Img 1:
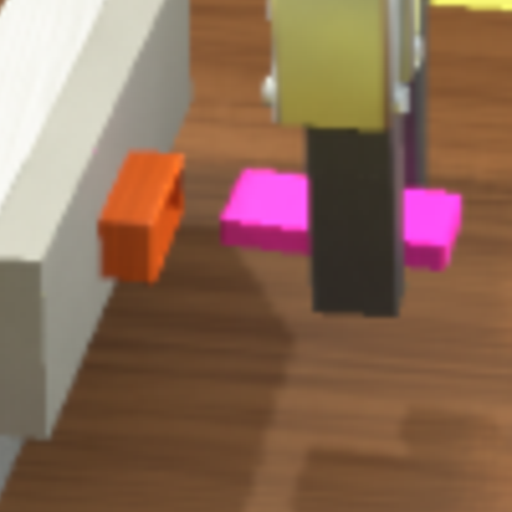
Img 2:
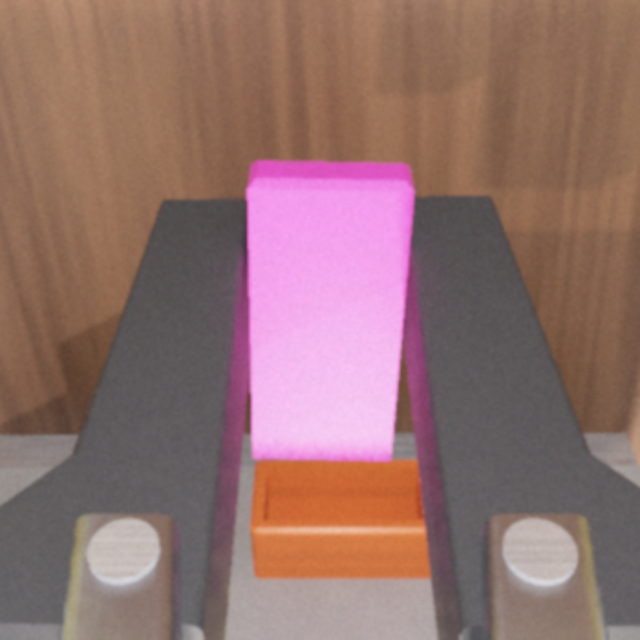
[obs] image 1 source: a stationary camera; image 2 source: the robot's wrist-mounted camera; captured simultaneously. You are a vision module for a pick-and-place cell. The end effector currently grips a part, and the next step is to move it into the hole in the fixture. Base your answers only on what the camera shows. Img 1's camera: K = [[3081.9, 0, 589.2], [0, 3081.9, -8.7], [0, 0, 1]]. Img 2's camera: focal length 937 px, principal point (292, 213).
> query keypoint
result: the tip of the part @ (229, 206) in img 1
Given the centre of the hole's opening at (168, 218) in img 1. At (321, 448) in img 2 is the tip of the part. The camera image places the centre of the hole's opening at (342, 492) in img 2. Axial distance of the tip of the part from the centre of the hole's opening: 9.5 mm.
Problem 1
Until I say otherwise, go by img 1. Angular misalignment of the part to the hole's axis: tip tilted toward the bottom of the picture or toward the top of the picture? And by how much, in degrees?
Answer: up, 1 degree
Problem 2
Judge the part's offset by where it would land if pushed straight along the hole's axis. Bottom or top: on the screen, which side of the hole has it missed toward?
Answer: top
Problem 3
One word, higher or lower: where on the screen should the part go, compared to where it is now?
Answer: lower
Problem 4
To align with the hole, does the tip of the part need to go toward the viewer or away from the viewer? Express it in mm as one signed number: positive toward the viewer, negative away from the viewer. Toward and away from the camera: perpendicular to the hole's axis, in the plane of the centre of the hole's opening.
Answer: 1.1
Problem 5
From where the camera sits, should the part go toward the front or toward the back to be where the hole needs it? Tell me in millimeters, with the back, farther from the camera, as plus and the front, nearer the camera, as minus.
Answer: -1.1 mm
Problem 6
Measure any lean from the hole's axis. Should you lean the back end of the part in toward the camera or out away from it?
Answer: away
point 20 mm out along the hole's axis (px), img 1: (290, 230)
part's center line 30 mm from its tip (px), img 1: (411, 227)
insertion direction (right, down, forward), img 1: [-0.99, -0.09, 0.06]
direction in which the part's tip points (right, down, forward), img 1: [-0.99, -0.11, 0.09]
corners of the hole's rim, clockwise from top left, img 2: (266, 467), (417, 467), (423, 519), (263, 519)
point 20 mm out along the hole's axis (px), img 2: (342, 369)
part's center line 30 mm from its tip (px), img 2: (328, 232)
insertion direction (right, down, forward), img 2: [0.03, 0.85, 0.52]
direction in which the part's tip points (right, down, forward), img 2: [-0.01, 0.85, 0.52]
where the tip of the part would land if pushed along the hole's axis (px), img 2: (322, 504)
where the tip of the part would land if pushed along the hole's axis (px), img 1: (172, 200)
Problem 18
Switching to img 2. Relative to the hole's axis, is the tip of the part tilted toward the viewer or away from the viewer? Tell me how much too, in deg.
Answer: 0 degrees
